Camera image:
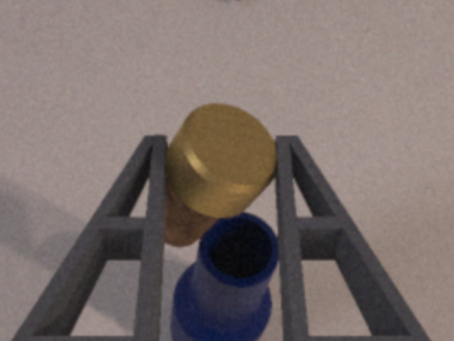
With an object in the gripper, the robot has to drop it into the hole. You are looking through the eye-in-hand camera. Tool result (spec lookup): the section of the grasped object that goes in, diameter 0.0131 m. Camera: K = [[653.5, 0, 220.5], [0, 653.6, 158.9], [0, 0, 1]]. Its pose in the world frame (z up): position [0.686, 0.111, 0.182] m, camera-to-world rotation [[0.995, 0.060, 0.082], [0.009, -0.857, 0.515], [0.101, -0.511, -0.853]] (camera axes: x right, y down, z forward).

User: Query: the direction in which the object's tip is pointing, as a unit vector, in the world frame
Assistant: [-0.30, -0.06, -0.95]
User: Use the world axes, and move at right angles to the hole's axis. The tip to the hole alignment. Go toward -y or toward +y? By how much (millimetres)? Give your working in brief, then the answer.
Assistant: Move to the right ≈ 14.2 mm, along [0.99, -0.16, 0.00]
Move further from the camera ≈ -0.7 mm, along [0.16, 0.99, 0.00]
y: 14.2 × -0.16 + -0.7 × 0.99 = -3.0 mm
Answer: -y, 3.0 mm
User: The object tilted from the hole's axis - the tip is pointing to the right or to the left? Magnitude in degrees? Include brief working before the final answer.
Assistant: Tip at (175, 219)
20 mm back along its center line: (213, 169)
If it were straight, that would be at (180, 170)
The difference has a component of 32.4 px to the right
At about 5.59 px/mm, that's 32.4 / 5.59 = 5.8 mm
Its top leans asin(5.8 / 20) = 17° that way, so its tip points to the left
Answer: Left, 17 degrees
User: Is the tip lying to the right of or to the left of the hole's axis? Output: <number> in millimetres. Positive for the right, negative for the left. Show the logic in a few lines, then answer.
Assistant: Tip at (175, 219), hole at (239, 247)
Gap along the axis ≈ 5.6 mm
Pushed straight in, it lands at (174, 231)
Its miss has a component of 67.4 px to the left
Scale that way ≈ 4.75 px/mm
Offset = 67.4 / 4.75 = 14.2 mm
Answer: -14.2
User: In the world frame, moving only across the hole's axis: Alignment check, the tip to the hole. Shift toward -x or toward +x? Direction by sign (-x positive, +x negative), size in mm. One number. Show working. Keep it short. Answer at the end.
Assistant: Move to the right ≈ 14.2 mm, along [0.99, -0.16, 0.00]
Move further from the camera ≈ -0.7 mm, along [0.16, 0.99, 0.00]
x: 14.2 × 0.99 + -0.7 × 0.16 = 13.9 mm
Answer: -13.9
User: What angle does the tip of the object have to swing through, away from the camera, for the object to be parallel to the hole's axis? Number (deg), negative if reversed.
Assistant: 7
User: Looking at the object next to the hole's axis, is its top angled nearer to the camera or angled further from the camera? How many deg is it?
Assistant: Further, 7 degrees
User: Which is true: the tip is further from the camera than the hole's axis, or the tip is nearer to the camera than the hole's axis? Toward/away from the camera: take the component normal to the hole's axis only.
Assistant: Further
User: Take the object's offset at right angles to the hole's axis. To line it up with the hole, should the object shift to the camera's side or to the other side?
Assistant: the camera's side
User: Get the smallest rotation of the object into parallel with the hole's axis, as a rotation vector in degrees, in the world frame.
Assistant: [4, -18, 0]
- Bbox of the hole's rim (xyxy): [207, 217, 272, 278]
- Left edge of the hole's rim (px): (207, 240)
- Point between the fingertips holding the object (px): (221, 146)
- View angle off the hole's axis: 24 degrees
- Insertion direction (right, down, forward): [-0.10, 0.51, 0.85]
